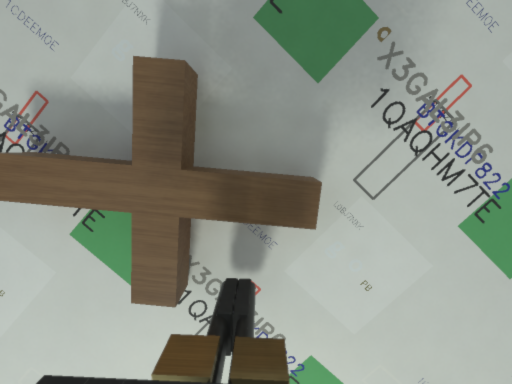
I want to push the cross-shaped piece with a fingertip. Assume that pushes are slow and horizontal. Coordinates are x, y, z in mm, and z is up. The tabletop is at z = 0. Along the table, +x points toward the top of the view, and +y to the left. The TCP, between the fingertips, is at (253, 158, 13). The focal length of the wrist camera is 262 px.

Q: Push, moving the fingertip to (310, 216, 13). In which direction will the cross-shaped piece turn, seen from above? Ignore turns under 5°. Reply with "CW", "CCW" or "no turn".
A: CW

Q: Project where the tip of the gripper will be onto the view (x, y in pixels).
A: (118, 188)

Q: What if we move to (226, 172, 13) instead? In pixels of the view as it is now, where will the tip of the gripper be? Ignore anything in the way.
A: (212, 341)
